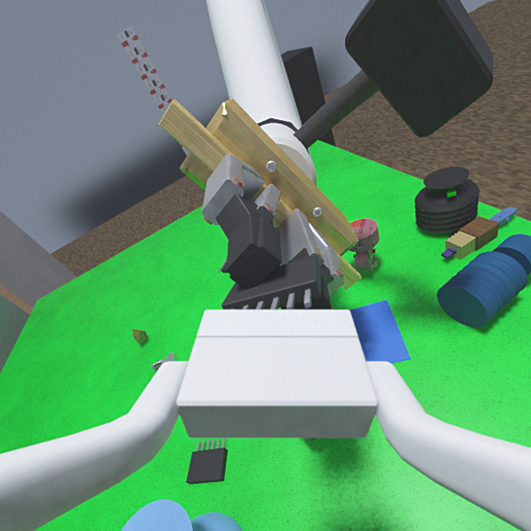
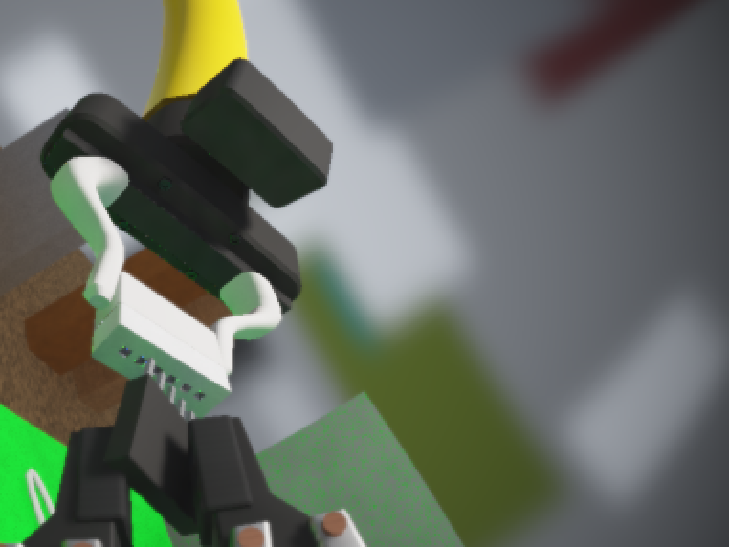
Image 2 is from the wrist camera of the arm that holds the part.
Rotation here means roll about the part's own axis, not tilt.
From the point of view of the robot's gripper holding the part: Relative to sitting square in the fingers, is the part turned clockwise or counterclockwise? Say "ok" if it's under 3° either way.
Counterclockwise
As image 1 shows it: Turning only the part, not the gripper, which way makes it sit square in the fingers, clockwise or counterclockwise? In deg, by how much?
Counterclockwise, 28°
